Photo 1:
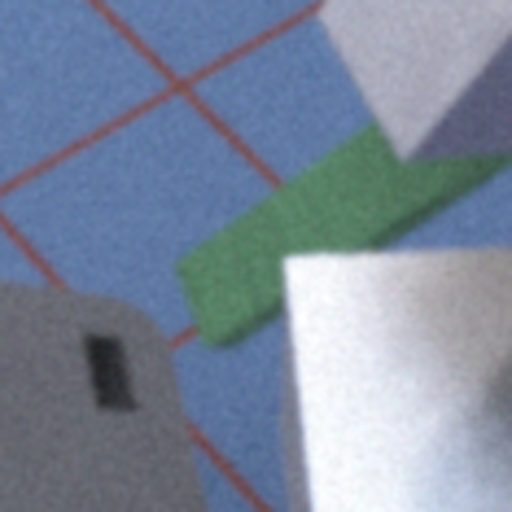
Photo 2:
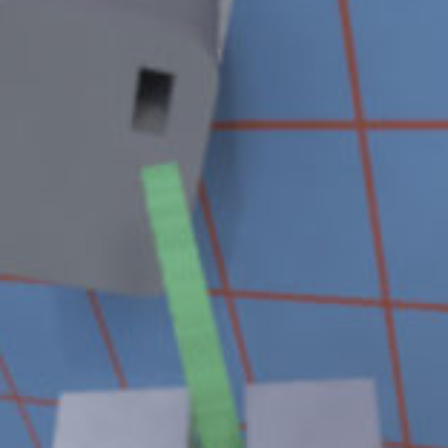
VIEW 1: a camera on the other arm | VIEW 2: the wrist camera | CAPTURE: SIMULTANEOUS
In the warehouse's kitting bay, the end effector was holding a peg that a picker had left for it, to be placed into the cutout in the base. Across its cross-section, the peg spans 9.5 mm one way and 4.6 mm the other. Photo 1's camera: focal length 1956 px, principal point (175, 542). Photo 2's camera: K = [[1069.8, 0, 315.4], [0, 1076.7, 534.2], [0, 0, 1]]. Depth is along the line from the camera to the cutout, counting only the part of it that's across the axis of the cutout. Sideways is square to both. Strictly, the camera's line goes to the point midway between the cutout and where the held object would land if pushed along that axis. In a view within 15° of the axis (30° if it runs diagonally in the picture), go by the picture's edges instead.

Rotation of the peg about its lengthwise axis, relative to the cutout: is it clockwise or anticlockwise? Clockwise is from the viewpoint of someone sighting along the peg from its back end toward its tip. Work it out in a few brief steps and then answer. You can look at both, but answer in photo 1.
Across its tip, its midline runs from (186, 265) to (218, 348)
Matched to the cutout, that would run from (196, 266) to (208, 347)
So it's rolled about 16° anticlockwise
Answer: anticlockwise
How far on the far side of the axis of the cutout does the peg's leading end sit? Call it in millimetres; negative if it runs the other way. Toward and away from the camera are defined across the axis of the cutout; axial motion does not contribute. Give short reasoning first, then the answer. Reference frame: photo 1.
Photo 1: tip at (202, 306), cutout at (109, 372)
Photo 2: tip at (162, 192), cutout at (152, 102)
Let g be the gap along the axis, d the offset away from photo 1's camera, and s the offset to the right in photo 1
s ≈ 3.4 mm
In photo 1 it looks 11.1 mm out along the axis: 0.71 g + 0.71 d - 0.01 s = 11.1
In photo 2 it looks 10.7 mm out along the axis: 0.53 g - 0.6 d + 0.59 s = 10.7
Solving: g = 16.0 mm, d = -0.3 mm
Answer: -0.3
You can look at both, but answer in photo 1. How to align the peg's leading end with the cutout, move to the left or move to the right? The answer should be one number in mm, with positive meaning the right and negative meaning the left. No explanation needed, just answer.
-3.4
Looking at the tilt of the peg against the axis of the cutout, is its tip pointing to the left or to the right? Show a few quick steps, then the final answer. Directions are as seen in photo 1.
Tip at (202, 306)
20 mm back along its center line: (341, 211)
If it were straight, that would be at (301, 182)
The difference has a component of 50.0 px to the right
At about 10.55 px/mm, that's 50.0 / 10.55 = 4.7 mm
Its back end leans asin(4.7 / 20) = 14° that way, so its tip points to the left
Answer: left
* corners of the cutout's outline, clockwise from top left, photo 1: (81, 332), (121, 338), (138, 413), (97, 408)
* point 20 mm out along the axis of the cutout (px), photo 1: (195, 261)
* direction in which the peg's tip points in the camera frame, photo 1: [-0.65, 0.37, 0.66]
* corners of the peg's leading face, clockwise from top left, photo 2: (140, 167), (175, 161), (183, 214), (150, 220)
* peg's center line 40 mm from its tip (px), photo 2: (220, 444)
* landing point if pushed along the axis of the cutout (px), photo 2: (167, 121)
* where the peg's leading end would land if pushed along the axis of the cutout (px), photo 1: (133, 393)
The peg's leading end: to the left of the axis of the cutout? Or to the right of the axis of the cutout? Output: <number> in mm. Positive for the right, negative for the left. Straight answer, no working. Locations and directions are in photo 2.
2.2
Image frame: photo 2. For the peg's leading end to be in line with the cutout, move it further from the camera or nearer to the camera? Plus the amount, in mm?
nearer, 2.6 mm
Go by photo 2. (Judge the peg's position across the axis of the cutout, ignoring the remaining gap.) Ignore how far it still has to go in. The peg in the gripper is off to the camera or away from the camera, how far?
Away from the camera, 2.6 mm.
